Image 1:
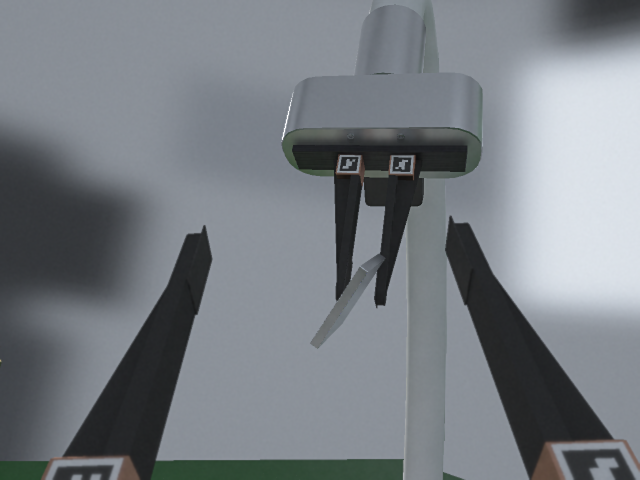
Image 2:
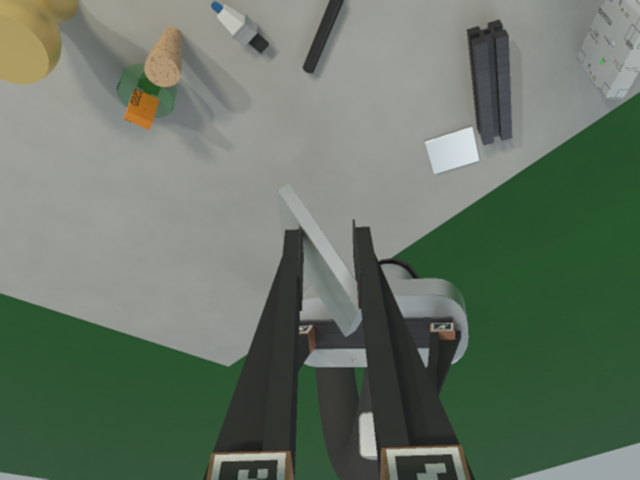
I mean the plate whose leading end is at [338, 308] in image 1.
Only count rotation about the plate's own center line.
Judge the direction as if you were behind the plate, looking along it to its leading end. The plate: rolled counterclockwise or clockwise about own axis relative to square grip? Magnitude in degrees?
Counterclockwise, 31 deg

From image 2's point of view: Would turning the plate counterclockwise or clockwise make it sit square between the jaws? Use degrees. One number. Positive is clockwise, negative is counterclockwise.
31

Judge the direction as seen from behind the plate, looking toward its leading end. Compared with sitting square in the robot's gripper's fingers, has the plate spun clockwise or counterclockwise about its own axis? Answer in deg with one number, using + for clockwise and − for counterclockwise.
-31
